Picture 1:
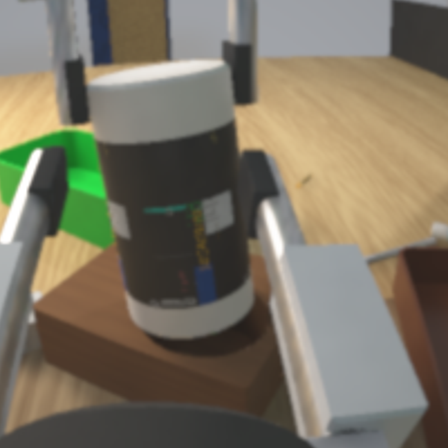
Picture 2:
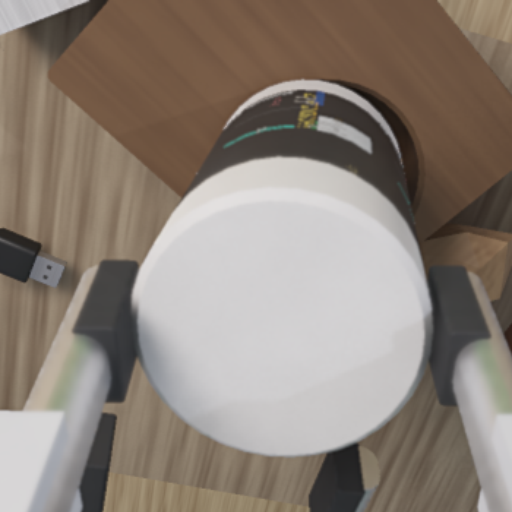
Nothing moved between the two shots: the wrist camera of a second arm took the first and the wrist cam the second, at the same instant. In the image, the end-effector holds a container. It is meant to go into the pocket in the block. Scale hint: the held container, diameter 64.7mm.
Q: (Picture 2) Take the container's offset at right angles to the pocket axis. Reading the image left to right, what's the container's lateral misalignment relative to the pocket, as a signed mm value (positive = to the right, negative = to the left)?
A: -6 mm
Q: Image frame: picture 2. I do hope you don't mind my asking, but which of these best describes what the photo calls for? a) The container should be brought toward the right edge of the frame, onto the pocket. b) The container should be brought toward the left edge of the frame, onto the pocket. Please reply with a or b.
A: a
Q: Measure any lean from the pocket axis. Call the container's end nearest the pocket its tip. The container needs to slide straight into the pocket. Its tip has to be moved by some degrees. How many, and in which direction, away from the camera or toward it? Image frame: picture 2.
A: 6 degrees, toward the camera.
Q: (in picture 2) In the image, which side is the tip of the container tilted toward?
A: Right
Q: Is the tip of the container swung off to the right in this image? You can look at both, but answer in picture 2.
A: Yes.
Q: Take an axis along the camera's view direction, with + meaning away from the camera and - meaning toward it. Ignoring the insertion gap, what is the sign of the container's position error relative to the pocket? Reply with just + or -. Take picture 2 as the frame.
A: -
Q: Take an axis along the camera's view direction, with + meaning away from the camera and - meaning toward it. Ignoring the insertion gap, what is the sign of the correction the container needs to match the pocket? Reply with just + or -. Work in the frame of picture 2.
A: +
